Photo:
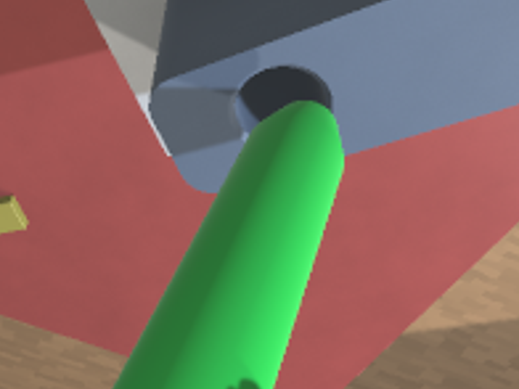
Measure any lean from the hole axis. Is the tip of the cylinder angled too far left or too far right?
Too far right

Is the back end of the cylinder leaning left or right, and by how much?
Left, 16.7°

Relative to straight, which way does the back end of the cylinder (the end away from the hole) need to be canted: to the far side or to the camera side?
Far side

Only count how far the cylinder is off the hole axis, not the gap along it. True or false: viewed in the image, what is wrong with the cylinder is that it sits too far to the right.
True

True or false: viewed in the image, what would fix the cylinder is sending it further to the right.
False

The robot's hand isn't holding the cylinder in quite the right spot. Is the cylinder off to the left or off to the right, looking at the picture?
It's off to the right.
